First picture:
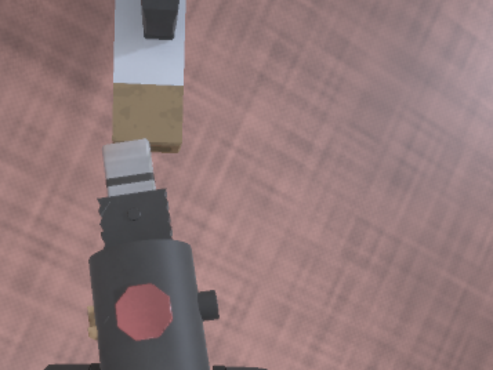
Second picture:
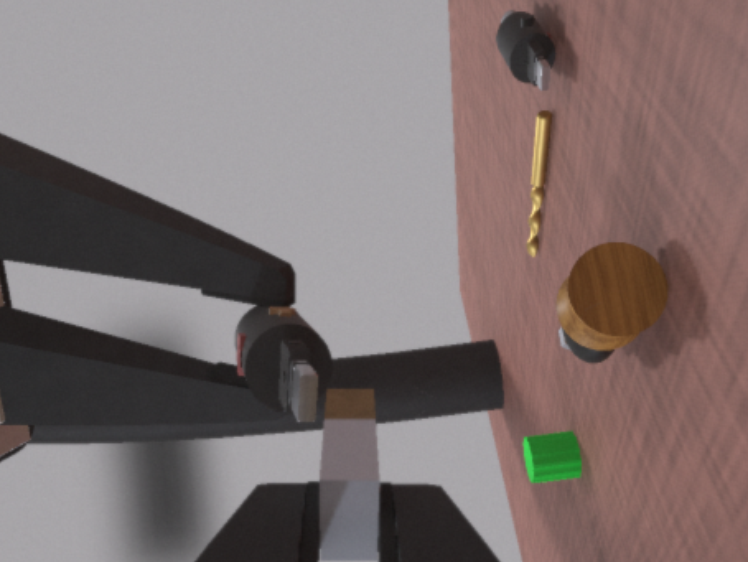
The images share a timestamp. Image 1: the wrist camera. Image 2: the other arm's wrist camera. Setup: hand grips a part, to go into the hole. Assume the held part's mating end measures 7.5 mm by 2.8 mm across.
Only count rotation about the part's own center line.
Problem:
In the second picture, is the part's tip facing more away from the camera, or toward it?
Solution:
toward
